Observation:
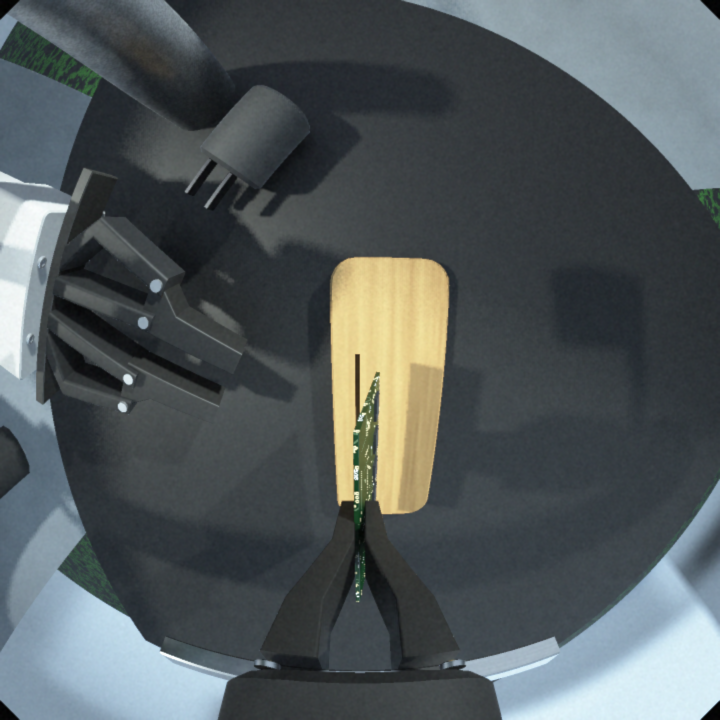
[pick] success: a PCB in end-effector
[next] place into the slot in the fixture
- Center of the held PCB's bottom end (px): [375, 465]
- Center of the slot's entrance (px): [357, 441]
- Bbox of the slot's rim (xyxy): [354, 357, 360, 503]
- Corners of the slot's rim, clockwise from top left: [354, 357], [360, 357], [360, 503], [356, 503]
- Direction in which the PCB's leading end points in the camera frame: [0.18, -0.30, 0.94]
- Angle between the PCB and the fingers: 10 deg

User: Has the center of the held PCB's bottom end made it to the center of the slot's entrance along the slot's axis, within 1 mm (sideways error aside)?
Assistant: No

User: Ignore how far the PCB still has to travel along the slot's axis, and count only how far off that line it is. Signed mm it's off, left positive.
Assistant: -8 mm

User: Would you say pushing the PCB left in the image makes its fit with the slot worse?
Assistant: No

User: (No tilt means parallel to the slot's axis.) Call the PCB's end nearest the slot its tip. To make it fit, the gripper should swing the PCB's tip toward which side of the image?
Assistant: Left

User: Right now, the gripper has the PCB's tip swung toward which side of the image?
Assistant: Right

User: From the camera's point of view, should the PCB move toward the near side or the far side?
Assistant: Toward the near side.

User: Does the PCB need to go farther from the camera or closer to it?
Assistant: Closer to the camera, by 1 mm.
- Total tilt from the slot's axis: 10 deg
